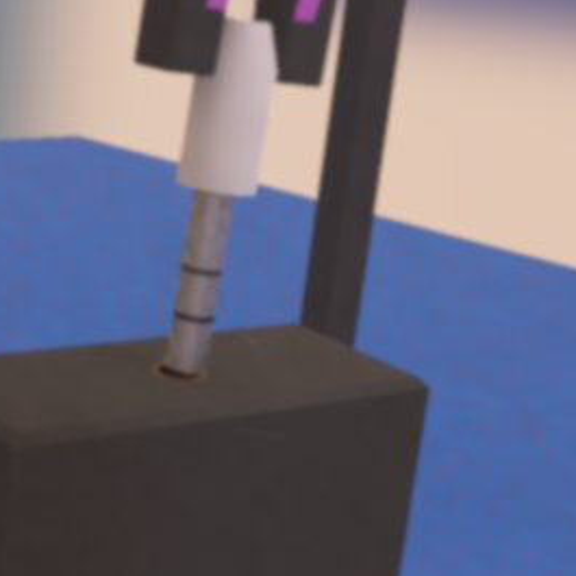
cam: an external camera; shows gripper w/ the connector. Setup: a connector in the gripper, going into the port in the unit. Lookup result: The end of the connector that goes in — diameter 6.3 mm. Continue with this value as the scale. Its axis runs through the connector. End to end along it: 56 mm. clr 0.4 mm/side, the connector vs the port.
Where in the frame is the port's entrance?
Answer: (178, 371)
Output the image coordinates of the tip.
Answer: (183, 372)
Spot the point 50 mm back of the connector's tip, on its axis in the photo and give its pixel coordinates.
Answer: (237, 58)
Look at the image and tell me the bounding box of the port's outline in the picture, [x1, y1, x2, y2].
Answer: [156, 364, 201, 379]
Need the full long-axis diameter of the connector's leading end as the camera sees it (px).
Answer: 28 px
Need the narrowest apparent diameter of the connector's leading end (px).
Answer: 8 px
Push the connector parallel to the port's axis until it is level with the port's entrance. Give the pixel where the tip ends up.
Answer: (183, 374)
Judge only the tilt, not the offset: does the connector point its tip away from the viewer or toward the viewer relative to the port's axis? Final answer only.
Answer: Toward
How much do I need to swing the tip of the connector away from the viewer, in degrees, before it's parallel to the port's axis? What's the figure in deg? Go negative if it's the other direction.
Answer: +2
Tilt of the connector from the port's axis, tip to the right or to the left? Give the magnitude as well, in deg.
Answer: Left, 2°
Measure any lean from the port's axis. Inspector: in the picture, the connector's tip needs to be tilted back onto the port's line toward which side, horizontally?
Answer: Right
